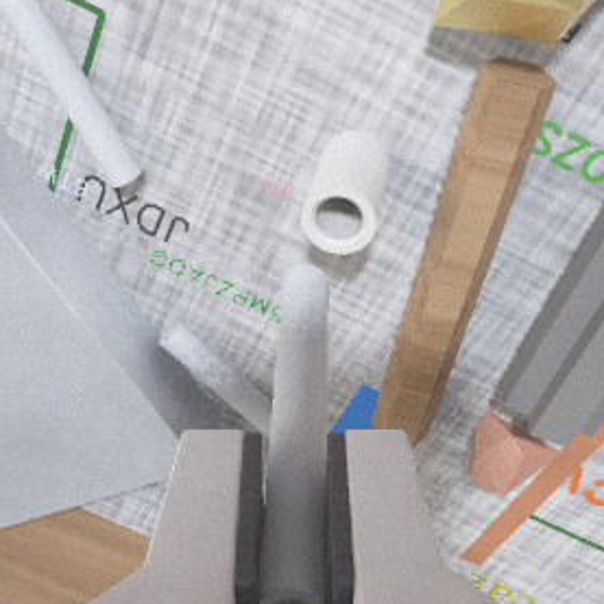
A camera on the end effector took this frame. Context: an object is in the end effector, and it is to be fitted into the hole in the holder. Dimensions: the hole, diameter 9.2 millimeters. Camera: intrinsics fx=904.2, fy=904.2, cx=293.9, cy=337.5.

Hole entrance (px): (338, 221)
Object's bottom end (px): (305, 283)
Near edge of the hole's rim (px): (344, 200)
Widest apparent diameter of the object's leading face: 46 px
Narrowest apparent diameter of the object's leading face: 38 px
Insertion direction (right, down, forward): [0.19, -0.60, 0.78]
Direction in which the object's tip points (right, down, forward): [0.04, -0.60, 0.80]
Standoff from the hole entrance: 2.62 cm
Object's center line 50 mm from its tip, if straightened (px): (231, 518)
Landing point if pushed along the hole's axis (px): (330, 204)

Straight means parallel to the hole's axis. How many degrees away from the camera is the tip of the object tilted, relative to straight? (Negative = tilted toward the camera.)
3°

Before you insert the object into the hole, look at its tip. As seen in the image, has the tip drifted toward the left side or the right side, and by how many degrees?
The left side, 8 degrees

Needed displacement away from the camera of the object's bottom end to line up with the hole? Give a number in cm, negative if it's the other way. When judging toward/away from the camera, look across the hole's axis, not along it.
0.29

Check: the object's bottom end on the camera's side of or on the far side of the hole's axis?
Camera's side
